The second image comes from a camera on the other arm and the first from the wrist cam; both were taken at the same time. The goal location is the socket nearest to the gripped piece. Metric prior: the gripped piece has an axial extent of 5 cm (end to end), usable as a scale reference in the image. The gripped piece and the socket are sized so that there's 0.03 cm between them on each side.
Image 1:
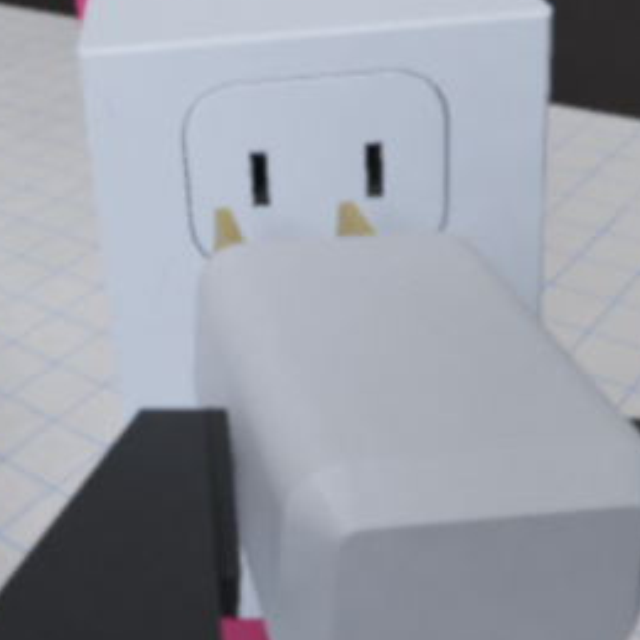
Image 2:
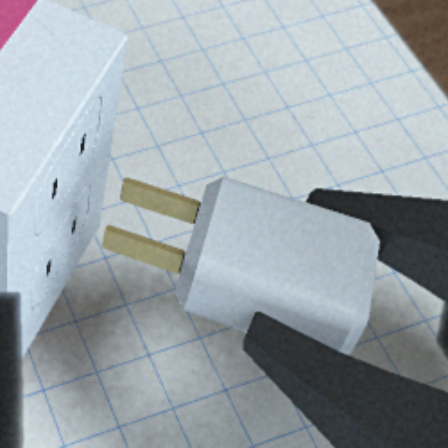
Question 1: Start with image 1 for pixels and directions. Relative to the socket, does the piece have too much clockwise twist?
Yes.
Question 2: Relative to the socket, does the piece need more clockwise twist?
No.
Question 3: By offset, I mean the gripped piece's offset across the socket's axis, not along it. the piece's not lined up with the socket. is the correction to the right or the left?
to the right
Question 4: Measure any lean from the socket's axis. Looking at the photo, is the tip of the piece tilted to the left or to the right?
To the left.
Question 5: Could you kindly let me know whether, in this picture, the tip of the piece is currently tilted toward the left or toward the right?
The tip is tilted toward the left.
